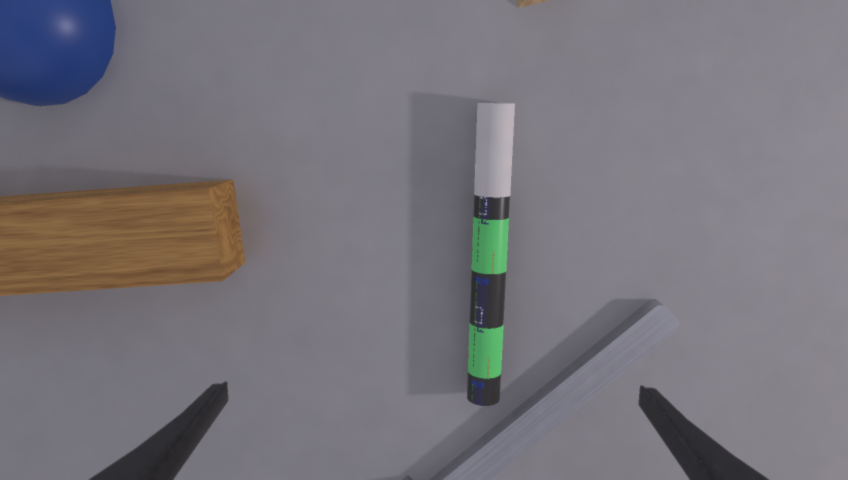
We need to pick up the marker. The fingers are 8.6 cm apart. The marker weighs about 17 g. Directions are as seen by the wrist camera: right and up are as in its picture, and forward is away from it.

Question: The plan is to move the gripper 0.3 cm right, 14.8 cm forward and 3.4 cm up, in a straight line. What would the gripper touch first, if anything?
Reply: Nothing

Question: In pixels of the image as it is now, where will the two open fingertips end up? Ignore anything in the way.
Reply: [340, 236] and [526, 237]

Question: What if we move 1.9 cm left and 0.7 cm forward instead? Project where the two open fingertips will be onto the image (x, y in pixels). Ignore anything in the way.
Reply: [152, 382] and [539, 386]

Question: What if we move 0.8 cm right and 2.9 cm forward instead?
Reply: [294, 362] and [627, 365]

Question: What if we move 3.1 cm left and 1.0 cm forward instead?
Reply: [106, 379] and [484, 383]

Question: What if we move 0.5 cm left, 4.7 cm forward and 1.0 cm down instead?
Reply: [264, 383] and [561, 386]

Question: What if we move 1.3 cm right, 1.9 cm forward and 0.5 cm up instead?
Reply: [307, 349] and [663, 352]

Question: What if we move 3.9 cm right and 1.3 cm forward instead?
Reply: [416, 377] and [790, 380]
